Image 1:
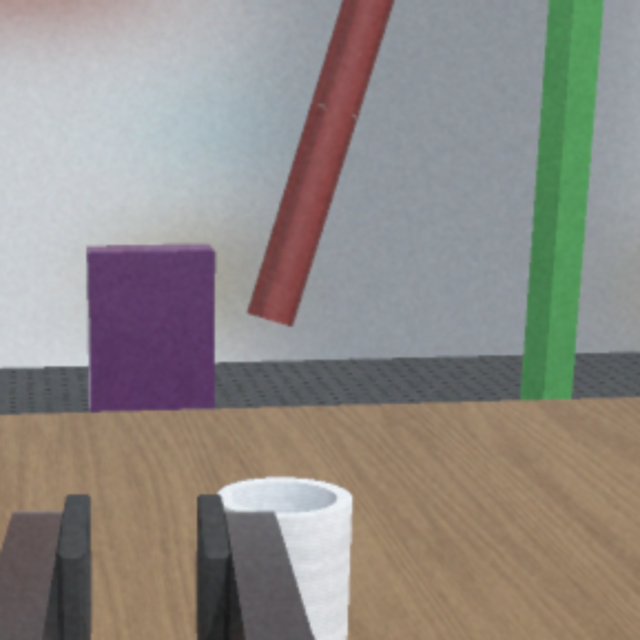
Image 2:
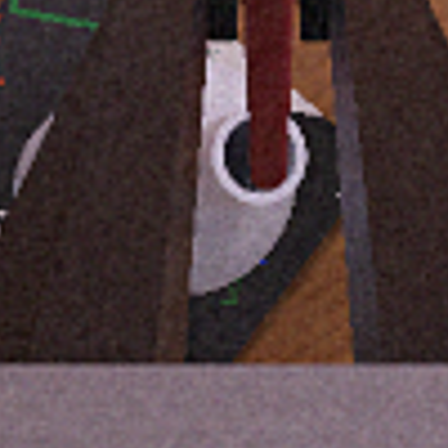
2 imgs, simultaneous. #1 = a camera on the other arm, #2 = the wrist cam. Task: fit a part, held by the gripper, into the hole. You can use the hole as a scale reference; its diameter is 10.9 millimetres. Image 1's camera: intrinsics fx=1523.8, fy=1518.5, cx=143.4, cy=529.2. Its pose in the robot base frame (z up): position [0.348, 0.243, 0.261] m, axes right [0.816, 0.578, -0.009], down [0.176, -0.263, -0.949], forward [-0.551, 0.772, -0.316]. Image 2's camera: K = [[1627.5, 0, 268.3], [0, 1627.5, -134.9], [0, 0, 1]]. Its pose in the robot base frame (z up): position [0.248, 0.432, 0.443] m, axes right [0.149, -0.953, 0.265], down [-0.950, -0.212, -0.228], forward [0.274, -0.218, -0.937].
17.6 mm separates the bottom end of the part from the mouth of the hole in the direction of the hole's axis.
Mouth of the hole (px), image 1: (284, 496)
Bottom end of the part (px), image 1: (269, 320)
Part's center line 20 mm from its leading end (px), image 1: (328, 128)
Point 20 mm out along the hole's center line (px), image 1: (288, 304)
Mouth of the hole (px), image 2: (259, 155)
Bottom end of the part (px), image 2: (268, 172)
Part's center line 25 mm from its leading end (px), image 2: (268, 118)
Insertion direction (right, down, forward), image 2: [-0.26, 0.23, 0.94]
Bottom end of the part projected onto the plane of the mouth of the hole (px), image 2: (236, 178)
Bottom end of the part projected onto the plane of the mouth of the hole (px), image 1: (266, 484)
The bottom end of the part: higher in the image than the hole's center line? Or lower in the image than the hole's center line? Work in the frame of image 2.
Lower
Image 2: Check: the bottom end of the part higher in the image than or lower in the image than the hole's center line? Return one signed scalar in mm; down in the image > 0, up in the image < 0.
3.4
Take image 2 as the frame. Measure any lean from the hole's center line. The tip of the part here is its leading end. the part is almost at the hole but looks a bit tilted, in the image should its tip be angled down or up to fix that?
its tip should be angled up.
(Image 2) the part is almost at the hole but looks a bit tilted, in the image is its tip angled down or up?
its tip is angled down.
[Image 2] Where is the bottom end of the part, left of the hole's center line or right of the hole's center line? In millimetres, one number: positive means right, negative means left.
-3.5
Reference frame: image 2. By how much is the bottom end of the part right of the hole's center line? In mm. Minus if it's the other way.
-3.5
